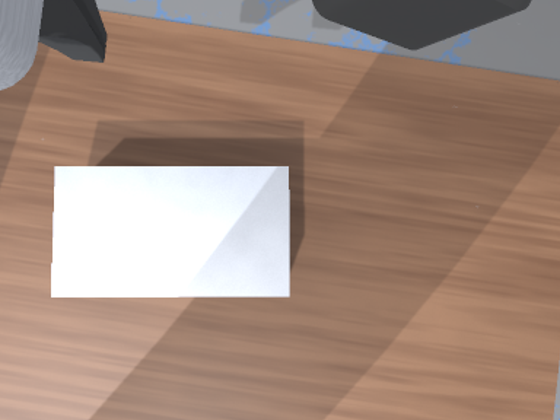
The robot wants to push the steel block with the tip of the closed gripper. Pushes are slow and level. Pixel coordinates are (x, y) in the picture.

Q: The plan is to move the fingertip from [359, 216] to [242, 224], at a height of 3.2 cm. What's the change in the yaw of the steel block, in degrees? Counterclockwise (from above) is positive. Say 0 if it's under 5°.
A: 0
